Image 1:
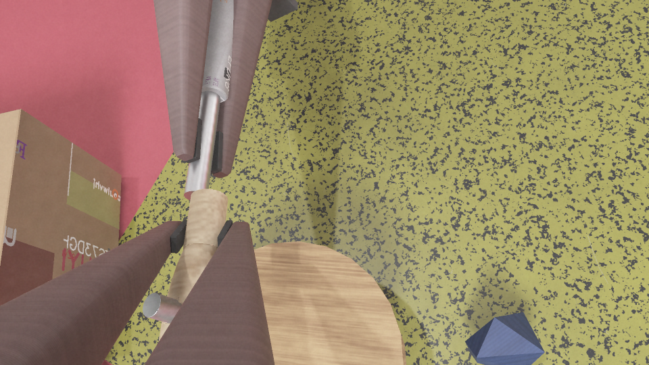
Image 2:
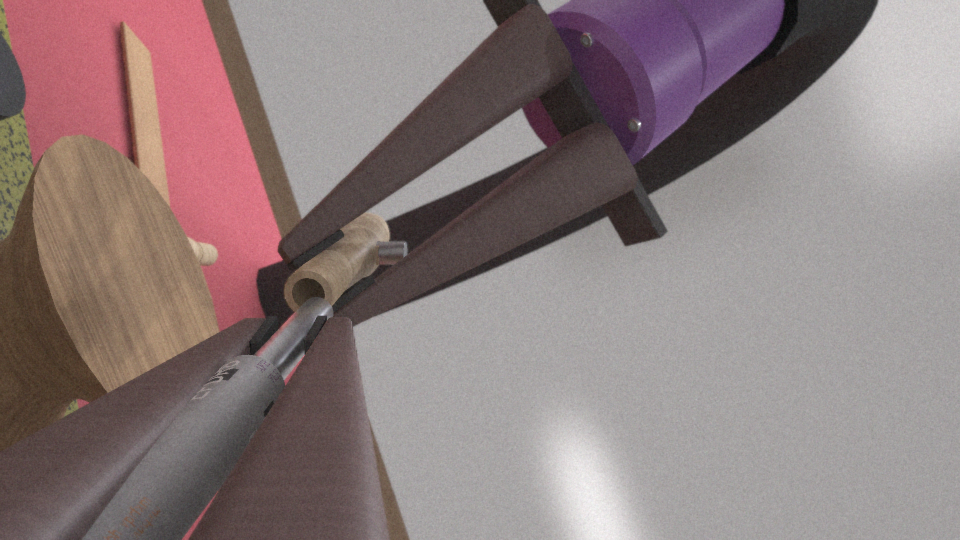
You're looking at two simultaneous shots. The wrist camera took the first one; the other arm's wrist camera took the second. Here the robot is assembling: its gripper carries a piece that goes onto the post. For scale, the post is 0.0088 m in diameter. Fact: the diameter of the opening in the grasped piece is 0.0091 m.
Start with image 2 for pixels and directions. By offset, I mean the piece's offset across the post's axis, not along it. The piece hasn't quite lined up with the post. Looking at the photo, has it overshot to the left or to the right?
It has overshot to the left.

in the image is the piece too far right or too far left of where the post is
too far left

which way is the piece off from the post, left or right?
left

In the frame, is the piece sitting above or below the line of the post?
Above

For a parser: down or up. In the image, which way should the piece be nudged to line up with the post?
down
